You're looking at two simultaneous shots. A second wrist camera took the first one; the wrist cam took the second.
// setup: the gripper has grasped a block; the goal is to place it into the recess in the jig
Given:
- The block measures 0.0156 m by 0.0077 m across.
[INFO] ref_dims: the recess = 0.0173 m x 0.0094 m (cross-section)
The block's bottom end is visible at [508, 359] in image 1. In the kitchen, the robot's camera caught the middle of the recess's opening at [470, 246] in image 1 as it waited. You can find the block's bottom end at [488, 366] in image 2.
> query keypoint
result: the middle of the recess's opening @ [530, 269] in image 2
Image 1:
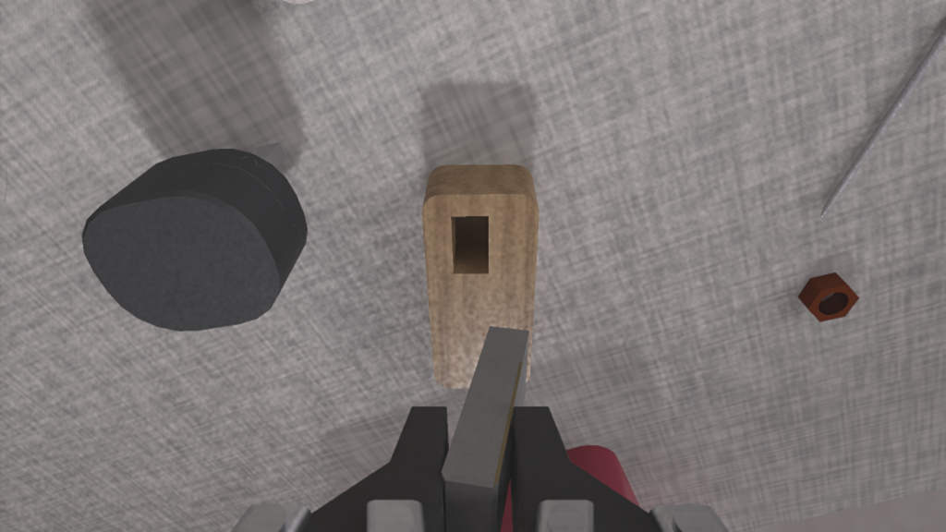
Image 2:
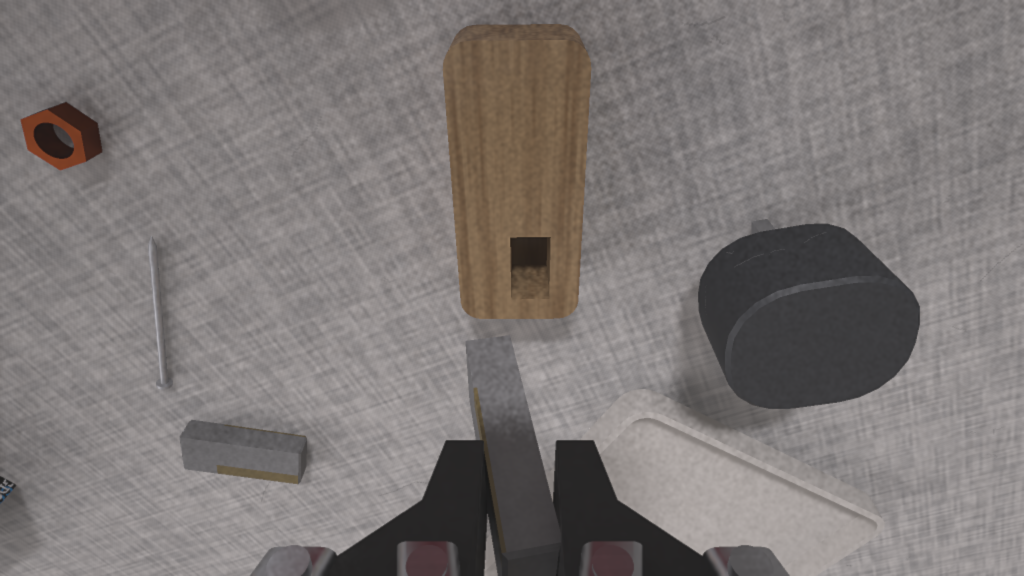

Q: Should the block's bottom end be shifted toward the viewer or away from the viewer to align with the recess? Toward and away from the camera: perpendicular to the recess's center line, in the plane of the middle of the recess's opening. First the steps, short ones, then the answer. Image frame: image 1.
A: Image 1: leading end at [508, 359], recess at [470, 246]
Image 2: leading end at [488, 366], recess at [530, 269]
Let g be the gap along the axis, d the offset away from image 1's camera, and s the offset to the right in image 1
s ≈ 8.1 mm
In image 1 it looks 22.5 mm out along the axis: 0.51 g + 0.86 d - 0.05 s = 22.5
In image 2 it looks 17.3 mm out along the axis: 0.52 g - 0.86 d - 0.01 s = 17.3
Solving: g = 39.1 mm, d = 3.4 mm
Answer: toward
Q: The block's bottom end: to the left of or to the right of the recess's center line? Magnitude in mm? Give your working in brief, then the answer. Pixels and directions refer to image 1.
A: Leading end at [508, 359], recess at [470, 246]
Gap along the axis ≈ 39.0 mm
Pushed straight in, it lands at [501, 256]
Its miss has a component of 31.3 px to the right
Scale that way ≈ 3.85 px/mm
Offset = 31.3 / 3.85 = 8.1 mm
Answer: 8.1 mm right
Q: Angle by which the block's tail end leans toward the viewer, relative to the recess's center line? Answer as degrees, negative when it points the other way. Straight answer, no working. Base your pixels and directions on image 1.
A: 7
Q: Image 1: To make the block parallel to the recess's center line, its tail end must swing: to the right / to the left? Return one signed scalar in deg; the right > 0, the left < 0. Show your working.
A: Leading end at [508, 359]
30 mm back along its center line: [479, 475]
If it were straight, that would be at [517, 494]
The difference has a component of 36.9 px to the left
At about 6.56 px/mm, that's 36.9 / 6.56 = 5.6 mm
Its tail end leans asin(5.6 / 30) = 11° that way, so its leading end points to the right
Answer: 11
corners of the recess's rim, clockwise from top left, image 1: [450, 216], [488, 216], [488, 273], [453, 274]
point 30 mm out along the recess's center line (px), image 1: [468, 319]
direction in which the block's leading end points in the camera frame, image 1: [0.19, -0.43, 0.88]
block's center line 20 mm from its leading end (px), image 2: [507, 461]
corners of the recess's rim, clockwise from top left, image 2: [510, 237], [550, 236], [549, 299], [511, 299]
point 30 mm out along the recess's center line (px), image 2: [532, 348]
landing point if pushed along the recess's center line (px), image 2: [495, 257]
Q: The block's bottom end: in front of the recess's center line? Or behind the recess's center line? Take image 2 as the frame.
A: in front
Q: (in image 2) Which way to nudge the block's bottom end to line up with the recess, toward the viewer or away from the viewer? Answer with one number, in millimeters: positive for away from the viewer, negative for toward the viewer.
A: 3.0
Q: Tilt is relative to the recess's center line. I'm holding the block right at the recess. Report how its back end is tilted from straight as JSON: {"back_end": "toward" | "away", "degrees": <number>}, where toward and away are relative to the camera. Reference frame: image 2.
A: {"back_end": "away", "degrees": 7}
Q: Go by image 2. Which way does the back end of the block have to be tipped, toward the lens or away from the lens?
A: Toward the lens
